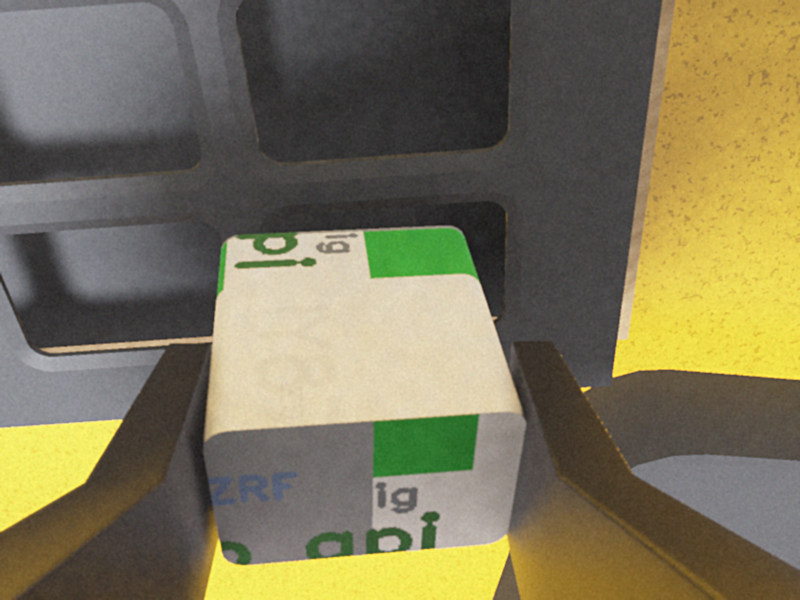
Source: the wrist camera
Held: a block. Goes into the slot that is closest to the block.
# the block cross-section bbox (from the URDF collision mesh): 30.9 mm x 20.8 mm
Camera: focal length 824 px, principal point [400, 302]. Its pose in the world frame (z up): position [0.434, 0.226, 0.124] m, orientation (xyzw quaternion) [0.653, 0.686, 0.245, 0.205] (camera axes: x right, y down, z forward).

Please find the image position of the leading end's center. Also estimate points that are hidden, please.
[345, 296]
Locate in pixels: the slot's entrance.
[394, 278]
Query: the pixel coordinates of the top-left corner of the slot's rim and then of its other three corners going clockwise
[269, 220], [508, 203], [505, 329], [292, 344]
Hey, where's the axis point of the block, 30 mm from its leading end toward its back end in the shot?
[365, 469]
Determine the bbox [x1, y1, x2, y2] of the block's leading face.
[218, 224, 466, 362]
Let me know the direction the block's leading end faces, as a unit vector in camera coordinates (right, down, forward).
[-0.12, -0.61, 0.79]
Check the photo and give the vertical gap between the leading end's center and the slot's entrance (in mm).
7.2 mm
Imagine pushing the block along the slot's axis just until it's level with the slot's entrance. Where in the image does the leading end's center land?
[346, 265]
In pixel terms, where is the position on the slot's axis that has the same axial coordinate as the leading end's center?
[396, 308]
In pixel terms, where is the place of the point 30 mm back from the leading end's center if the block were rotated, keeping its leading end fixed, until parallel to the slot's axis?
[341, 469]
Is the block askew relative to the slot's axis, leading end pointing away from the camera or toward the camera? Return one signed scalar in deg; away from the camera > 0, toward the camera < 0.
0
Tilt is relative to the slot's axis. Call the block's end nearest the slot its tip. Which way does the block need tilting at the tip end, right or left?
Right
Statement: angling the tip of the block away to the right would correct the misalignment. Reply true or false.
true
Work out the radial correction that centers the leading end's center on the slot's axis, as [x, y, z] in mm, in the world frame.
[1.9, 6.8, 0.0]
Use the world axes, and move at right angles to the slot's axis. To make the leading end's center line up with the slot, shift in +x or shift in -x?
+x
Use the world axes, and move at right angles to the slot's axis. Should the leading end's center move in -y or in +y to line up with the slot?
+y
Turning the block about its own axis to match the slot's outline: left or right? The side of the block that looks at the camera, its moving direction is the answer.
left
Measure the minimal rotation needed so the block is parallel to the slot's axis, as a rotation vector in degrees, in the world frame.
[5, 0, 0]
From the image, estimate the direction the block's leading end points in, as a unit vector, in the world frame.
[0.00, -0.08, -1.00]
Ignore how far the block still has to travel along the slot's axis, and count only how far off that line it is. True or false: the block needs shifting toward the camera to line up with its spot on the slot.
False
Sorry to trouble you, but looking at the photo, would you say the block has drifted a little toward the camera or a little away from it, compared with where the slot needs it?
toward
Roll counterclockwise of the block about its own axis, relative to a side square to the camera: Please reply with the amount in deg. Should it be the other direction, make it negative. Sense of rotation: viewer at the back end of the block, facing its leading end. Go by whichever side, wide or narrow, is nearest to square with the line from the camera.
-4
